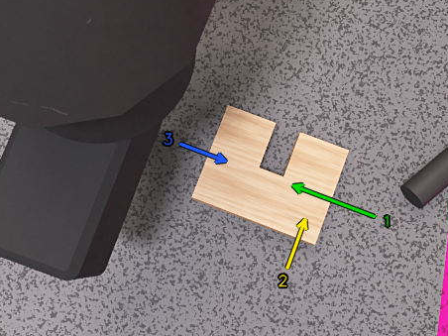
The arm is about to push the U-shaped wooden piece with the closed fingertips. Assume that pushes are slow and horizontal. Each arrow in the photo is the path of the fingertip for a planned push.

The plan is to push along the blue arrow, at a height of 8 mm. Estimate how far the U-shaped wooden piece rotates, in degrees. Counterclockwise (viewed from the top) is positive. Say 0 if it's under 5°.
0
